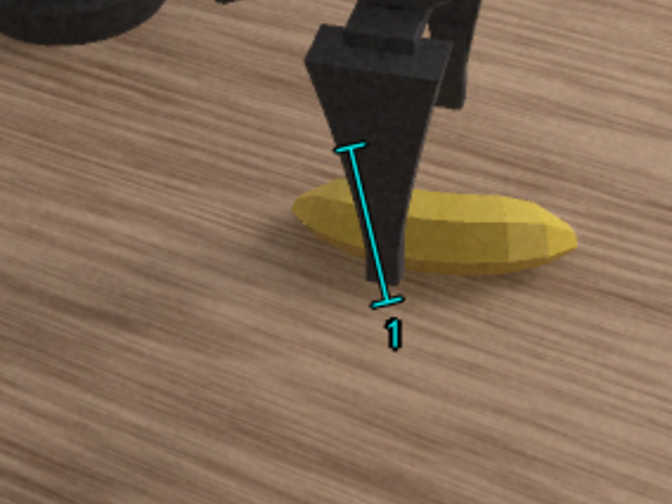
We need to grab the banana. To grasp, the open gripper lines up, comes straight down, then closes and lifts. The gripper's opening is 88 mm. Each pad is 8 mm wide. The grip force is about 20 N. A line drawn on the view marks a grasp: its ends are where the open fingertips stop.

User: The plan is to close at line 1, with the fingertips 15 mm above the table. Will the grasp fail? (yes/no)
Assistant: yes
